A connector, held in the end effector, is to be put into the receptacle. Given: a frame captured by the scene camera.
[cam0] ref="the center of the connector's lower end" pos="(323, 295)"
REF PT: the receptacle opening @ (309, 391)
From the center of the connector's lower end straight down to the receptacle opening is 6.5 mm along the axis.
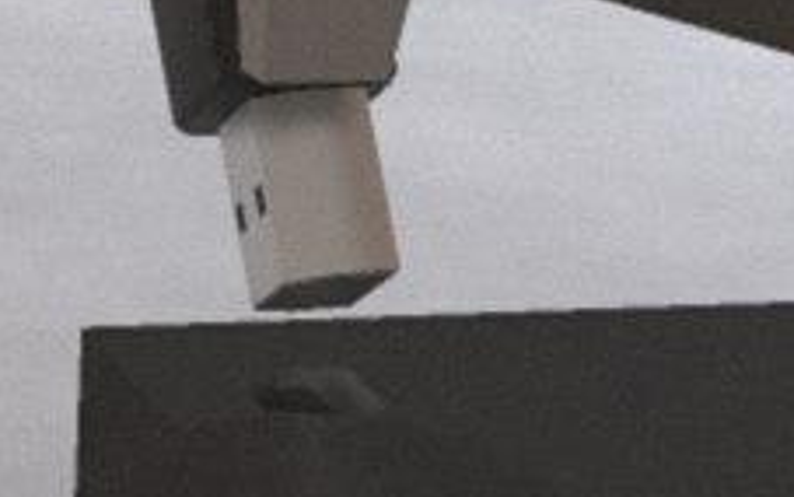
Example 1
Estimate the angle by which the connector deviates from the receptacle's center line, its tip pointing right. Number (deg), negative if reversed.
14
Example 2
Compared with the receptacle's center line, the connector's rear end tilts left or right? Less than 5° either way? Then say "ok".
Left
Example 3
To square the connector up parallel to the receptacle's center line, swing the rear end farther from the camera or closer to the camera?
Closer
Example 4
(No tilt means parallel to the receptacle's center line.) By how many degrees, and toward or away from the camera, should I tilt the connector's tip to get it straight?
30 degrees, away from the camera.
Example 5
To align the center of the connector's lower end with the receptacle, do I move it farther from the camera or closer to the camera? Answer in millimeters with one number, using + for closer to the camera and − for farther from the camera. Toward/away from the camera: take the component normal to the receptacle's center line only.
-0.8
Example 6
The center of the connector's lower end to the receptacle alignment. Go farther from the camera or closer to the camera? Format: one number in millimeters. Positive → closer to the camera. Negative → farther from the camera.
-0.8
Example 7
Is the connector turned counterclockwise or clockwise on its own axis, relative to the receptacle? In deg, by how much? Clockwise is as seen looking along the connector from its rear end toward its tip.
3° counterclockwise
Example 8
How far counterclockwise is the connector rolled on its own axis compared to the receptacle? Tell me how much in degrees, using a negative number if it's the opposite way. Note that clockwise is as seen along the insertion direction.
3
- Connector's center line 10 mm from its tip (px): (292, 138)
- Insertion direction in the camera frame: [-0.10, 0.92, 0.38]
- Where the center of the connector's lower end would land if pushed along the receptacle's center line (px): (316, 396)
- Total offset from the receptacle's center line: 0.9 mm
